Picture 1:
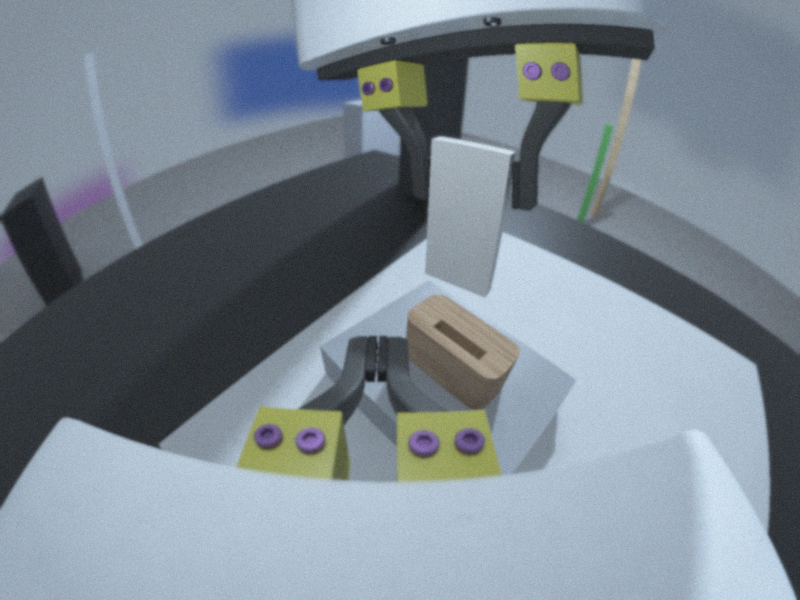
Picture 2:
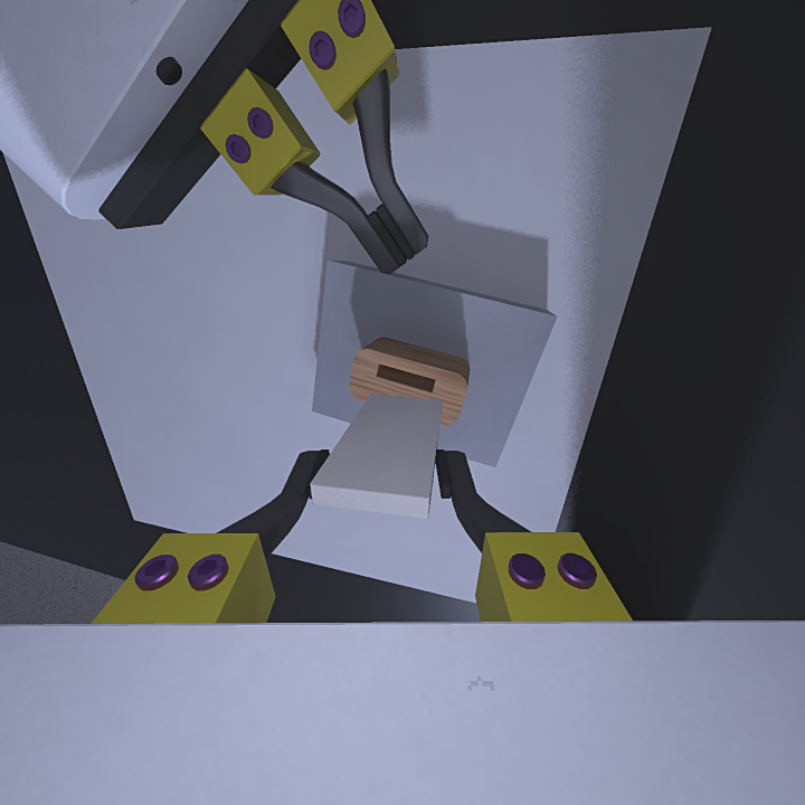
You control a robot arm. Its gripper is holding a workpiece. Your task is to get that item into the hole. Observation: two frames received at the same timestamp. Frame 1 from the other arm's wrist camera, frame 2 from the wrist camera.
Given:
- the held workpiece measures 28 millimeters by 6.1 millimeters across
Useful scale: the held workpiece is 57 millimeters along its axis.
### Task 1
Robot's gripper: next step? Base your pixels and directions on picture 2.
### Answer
Tilt the workpiece's back end 4° to the left, pivoting on its tip. Twist it 11° clockwise, as seen from its back end. Shift the workpiece 7.2 mm to the left. Then push it straight in.
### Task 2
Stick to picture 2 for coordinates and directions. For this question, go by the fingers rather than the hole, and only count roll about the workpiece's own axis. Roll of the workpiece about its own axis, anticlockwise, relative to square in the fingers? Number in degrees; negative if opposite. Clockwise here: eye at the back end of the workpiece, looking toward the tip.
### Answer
-1
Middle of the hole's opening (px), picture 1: [459, 339]
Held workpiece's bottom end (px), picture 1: [457, 282]
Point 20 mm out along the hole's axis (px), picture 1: [467, 308]
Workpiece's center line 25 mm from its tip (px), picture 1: [464, 228]
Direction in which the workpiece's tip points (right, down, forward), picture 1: [0.00, 0.79, 0.62]
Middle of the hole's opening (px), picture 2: [405, 378]
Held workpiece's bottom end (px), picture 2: [405, 403]
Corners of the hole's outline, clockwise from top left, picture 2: [378, 363], [435, 379], [432, 392], [376, 376]
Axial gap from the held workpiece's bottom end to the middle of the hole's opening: 31.6 mm
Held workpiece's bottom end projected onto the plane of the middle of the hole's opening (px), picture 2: [419, 378]
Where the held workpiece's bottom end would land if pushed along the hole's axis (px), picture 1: [446, 332]
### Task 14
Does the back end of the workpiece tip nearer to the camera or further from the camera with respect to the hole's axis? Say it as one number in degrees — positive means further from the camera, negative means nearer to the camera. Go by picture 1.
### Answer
2
